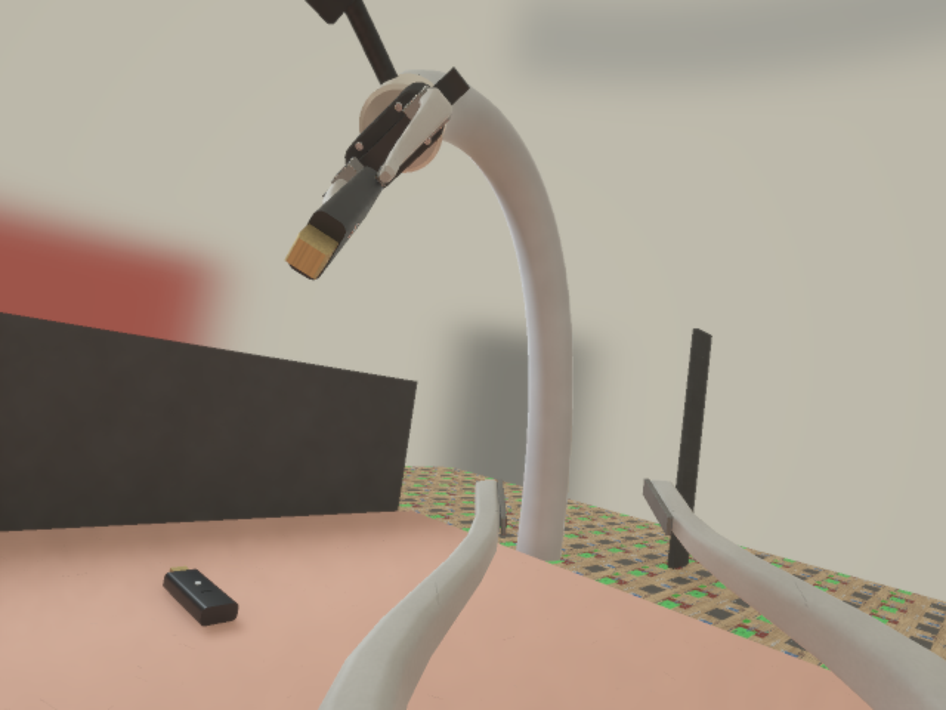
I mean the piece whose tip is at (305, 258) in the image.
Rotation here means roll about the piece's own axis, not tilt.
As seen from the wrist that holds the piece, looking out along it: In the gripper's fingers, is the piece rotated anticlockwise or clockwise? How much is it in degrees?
14 deg clockwise

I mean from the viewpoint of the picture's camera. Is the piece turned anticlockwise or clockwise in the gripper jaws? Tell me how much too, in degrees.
14 deg anticlockwise
